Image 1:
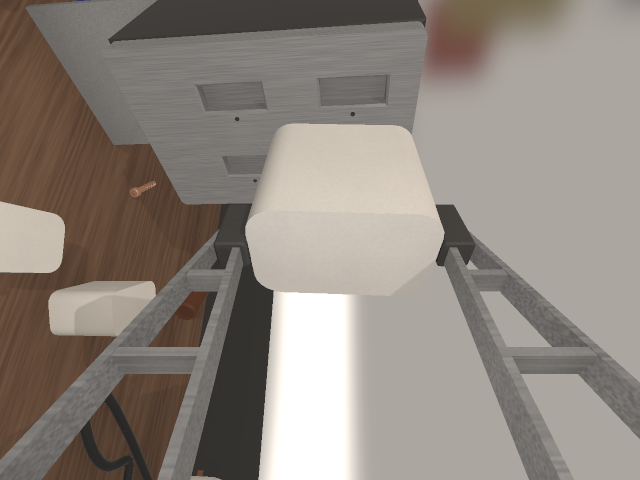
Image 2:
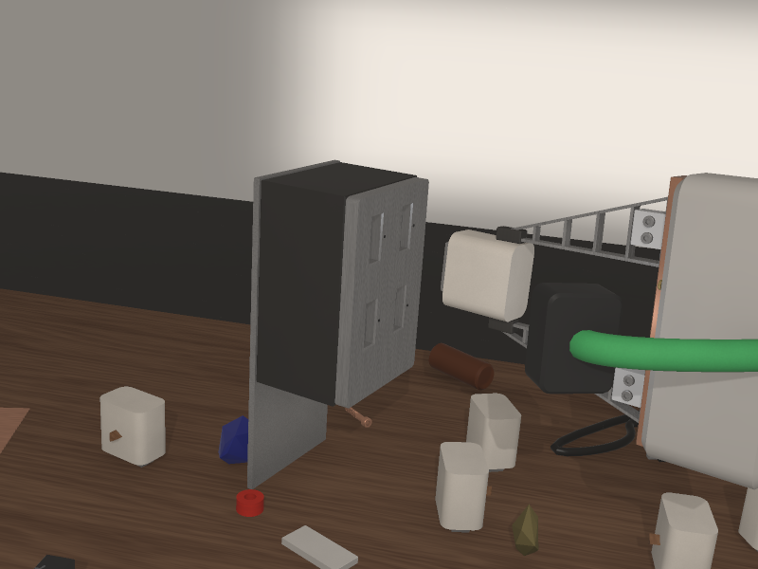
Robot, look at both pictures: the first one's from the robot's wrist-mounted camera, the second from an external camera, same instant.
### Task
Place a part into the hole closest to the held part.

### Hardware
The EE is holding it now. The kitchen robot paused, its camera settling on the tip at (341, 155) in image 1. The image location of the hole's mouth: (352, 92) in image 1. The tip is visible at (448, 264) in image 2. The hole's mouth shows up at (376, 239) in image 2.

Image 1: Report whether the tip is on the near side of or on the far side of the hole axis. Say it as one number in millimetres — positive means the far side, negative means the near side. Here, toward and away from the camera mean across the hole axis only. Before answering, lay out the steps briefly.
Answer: Image 1: tip at (341, 155), hole at (352, 92)
Image 2: tip at (448, 264), hole at (376, 239)
Let g be the gap along the axis, d the offset away from image 1's camera, and s the offset to the right in image 1
s ≈ -4.6 mm
In image 1 it looks 18.6 mm out along the axis: 0.44 g + 0.9 d + 0.03 s = 18.6
In image 2 it looks 43.2 mm out along the axis: 0.88 g + 0.45 d - 0.14 s = 43.2
Solving: g = 50.3 mm, d = -3.8 mm
=> -3.8
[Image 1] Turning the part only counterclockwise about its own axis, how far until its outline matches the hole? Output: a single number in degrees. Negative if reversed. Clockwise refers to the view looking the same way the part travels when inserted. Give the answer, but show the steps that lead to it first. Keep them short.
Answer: Across its tip, its midline runs from (299, 154) to (382, 156)
Matched to the hole, that would run from (300, 157) to (383, 153)
So it's rolled about 4° clockwise
=> +4
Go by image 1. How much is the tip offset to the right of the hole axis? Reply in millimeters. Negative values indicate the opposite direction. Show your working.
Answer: Tip at (341, 155), hole at (352, 92)
Gap along the axis ≈ 50.3 mm
Pushed straight in, it lands at (342, 85)
Its miss has a component of 10.8 px left
Scale that way ≈ 2.32 px/mm
Offset = 10.8 / 2.32 = 4.7 mm
=> -4.7
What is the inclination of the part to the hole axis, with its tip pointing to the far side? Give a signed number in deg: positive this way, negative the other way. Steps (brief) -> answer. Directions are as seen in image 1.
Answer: If it were straight, the part would be seen about 36° from end-on
It's seen about 30° from end-on
Its rear end leans 36 - 30 = 6° to the near side, so its tip points to the far side
=> +6
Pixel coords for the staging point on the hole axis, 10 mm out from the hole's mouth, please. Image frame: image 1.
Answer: (353, 104)
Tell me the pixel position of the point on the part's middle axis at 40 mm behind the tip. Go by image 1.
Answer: (341, 240)
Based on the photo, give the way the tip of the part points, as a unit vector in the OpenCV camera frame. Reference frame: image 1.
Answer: [0.04, -0.70, 0.71]
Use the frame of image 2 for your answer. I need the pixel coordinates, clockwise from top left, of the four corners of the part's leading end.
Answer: (445, 242), (455, 240), (450, 286), (440, 289)
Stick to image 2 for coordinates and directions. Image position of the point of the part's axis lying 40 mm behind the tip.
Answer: (509, 279)
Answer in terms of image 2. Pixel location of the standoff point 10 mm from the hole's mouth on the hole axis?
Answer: (390, 242)
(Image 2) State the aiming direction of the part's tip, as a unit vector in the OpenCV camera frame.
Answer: [-0.81, -0.22, 0.55]
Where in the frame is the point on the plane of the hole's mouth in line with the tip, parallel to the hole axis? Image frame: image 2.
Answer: (372, 248)
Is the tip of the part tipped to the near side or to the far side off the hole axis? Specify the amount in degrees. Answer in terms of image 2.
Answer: Far side, 6 degrees
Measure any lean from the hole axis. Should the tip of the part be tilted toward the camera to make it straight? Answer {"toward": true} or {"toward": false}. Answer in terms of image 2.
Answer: {"toward": true}
